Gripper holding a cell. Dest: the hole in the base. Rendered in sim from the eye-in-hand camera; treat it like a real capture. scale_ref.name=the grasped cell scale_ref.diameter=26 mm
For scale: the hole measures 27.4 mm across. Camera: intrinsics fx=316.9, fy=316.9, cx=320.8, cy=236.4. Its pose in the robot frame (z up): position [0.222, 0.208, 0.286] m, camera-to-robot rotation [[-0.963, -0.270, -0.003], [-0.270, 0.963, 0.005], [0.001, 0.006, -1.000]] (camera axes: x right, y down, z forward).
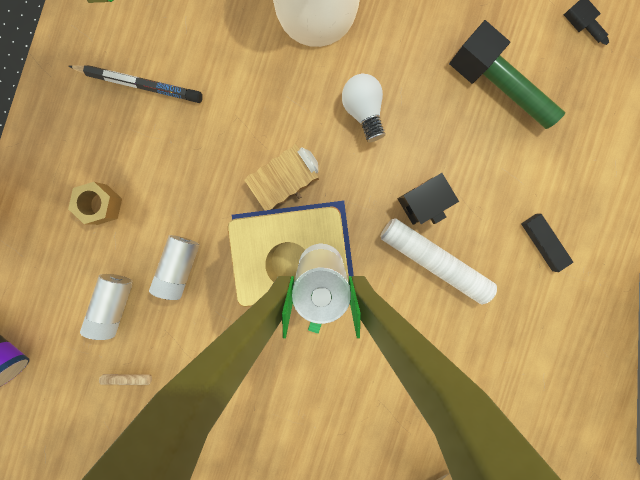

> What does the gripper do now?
Tilt the cell's back end 10.5° toward the top of the picture, pivoting on its tip. Move the cell 20.0 mm to the left. Then slide it straight in.
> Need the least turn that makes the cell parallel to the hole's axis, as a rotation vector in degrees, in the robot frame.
[10, 3, 0]
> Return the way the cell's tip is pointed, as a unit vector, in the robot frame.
[0.05, -0.17, -0.98]
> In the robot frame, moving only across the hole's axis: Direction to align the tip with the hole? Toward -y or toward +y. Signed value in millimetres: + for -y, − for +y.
-5.7
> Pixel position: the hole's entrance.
(287, 264)
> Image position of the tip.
(321, 264)
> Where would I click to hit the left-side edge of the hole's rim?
(265, 264)
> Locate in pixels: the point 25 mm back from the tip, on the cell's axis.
(321, 278)
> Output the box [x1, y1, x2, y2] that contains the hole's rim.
[265, 242, 310, 287]
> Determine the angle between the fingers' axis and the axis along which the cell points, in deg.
3.2°
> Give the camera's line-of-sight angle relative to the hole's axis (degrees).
8.0°
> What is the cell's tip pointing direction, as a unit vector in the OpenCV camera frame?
[0.00, -0.19, 0.98]
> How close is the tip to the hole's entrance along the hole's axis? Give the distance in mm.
Can't tell exactly when looking along the axis: about 0 to 19 mm. A side view would help.
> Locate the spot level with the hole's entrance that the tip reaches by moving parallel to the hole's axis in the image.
(321, 264)
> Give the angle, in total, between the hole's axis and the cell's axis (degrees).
10.5°
